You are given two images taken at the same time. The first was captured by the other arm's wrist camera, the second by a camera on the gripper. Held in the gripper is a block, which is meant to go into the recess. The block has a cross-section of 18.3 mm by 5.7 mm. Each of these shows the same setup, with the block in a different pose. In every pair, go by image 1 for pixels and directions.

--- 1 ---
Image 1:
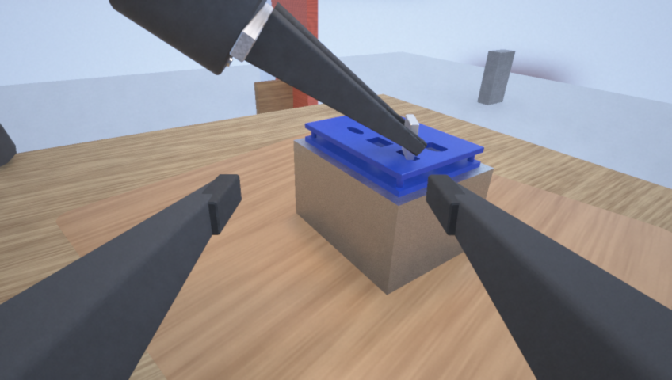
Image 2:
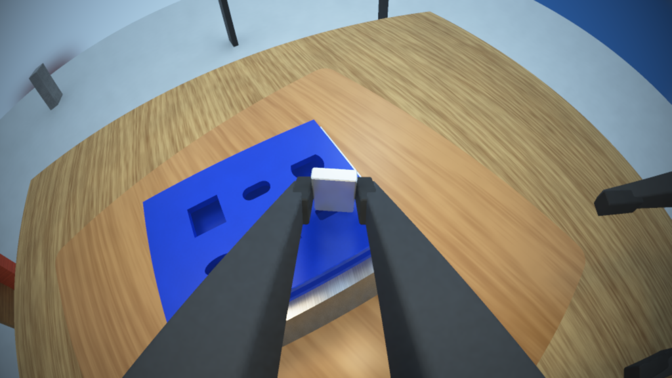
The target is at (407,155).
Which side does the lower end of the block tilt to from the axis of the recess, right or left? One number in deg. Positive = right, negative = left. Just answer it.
0
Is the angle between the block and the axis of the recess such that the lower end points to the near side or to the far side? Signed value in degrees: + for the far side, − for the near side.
3
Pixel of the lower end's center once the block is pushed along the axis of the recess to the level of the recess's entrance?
(407,155)
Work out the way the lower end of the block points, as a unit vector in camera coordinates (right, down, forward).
[-0.01, 0.85, 0.53]

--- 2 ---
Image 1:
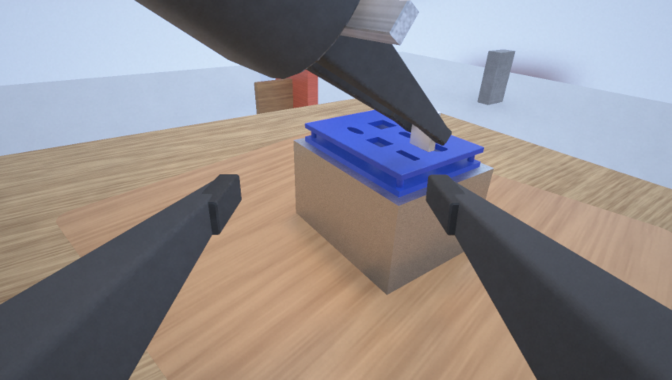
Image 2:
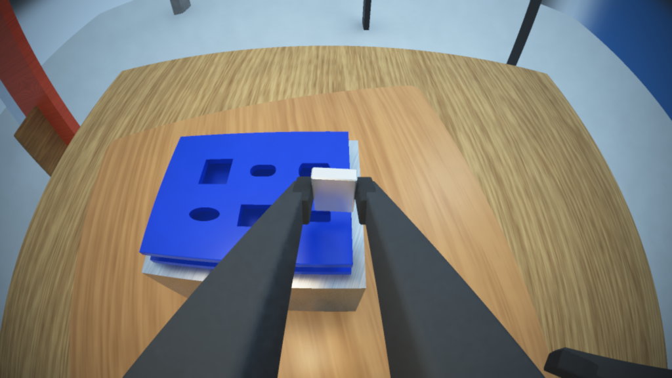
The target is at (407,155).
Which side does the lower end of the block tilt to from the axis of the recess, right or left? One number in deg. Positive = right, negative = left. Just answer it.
0
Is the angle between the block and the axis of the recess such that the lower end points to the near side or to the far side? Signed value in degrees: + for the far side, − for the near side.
0
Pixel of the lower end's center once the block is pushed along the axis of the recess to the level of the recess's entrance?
(419,160)
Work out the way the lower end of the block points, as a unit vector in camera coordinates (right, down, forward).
[-0.03, 0.87, 0.49]

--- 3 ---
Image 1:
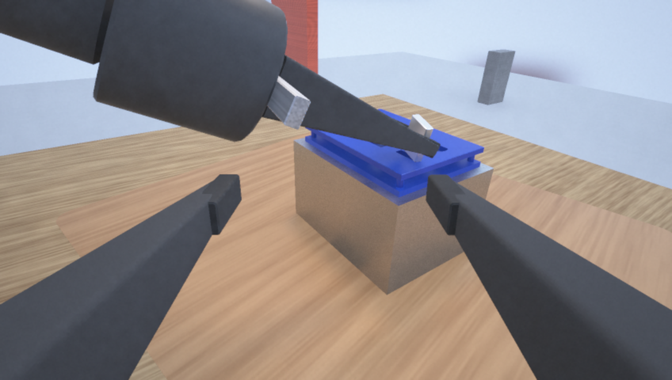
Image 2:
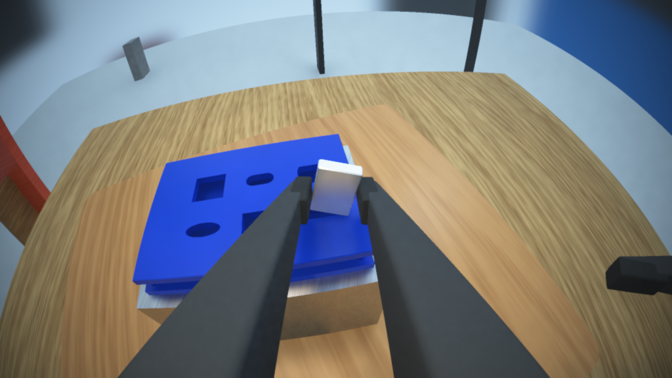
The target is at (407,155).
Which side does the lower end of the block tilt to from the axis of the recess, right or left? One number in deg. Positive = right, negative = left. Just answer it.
-9
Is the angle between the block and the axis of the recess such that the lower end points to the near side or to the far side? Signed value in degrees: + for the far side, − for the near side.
9
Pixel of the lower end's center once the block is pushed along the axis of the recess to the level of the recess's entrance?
(410,157)
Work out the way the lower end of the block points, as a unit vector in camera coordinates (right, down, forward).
[-0.15, 0.76, 0.63]

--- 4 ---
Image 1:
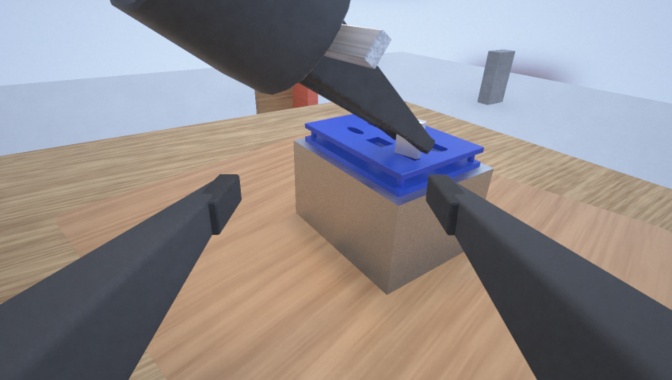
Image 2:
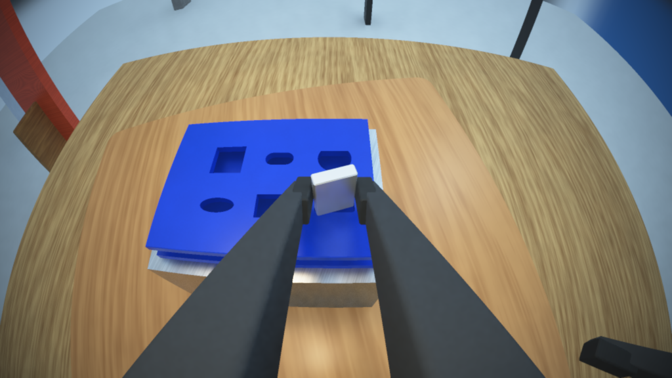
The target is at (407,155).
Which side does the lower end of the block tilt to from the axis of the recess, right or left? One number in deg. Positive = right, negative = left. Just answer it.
0
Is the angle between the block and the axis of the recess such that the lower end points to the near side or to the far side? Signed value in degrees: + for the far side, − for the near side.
0
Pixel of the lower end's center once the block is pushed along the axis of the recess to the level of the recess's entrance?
(407,155)
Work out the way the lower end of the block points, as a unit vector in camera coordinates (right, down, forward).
[-0.03, 0.87, 0.49]

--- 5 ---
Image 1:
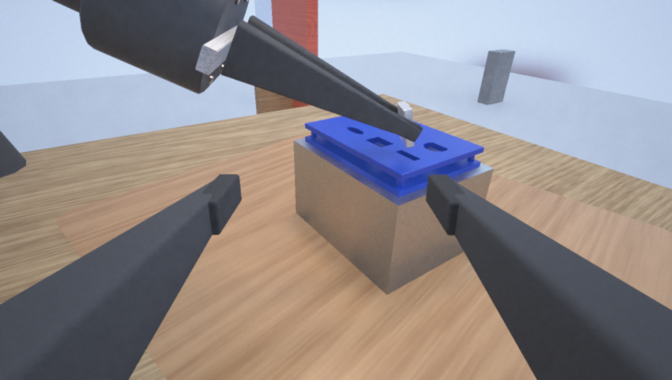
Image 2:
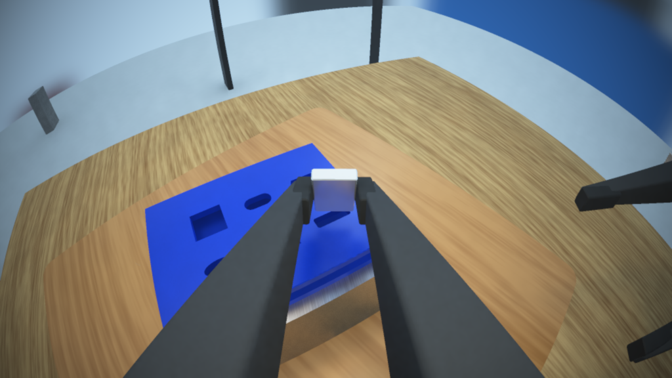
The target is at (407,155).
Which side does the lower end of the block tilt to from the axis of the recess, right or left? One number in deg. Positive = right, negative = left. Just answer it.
10
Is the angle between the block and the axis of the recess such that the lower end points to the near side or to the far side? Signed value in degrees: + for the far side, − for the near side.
4
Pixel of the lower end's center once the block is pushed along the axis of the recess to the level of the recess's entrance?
(405,155)
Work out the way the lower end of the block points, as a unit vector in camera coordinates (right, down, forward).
[0.16, 0.85, 0.50]
